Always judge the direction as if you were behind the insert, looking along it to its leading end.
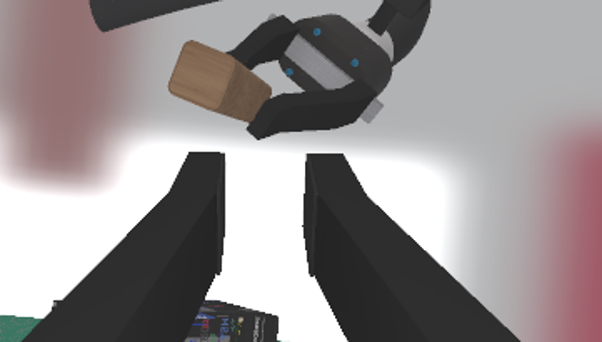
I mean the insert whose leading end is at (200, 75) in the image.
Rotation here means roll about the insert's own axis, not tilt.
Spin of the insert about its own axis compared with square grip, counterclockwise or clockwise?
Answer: Clockwise

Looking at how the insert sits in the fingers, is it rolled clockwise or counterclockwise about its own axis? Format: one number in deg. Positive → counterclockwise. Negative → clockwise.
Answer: -18
